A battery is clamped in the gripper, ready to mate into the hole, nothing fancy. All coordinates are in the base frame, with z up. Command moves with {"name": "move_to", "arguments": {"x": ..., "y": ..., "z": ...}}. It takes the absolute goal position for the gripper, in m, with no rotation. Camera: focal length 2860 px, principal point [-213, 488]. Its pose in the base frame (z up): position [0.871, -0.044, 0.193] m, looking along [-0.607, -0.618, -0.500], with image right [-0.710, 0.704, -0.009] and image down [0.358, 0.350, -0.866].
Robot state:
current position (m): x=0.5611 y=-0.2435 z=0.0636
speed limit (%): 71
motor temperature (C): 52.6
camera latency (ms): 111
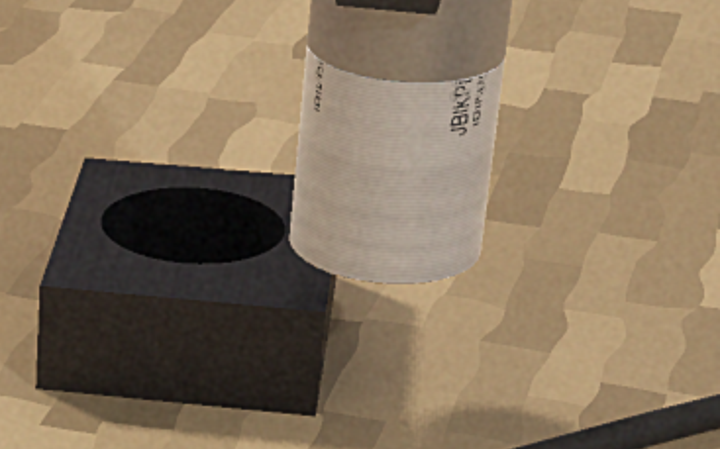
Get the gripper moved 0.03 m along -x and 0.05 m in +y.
{"name": "move_to", "arguments": {"x": 0.5311, "y": -0.1935, "z": 0.0636}}

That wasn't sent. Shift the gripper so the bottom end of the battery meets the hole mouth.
{"name": "move_to", "arguments": {"x": 0.5615, "y": -0.2761, "z": 0.0565}}
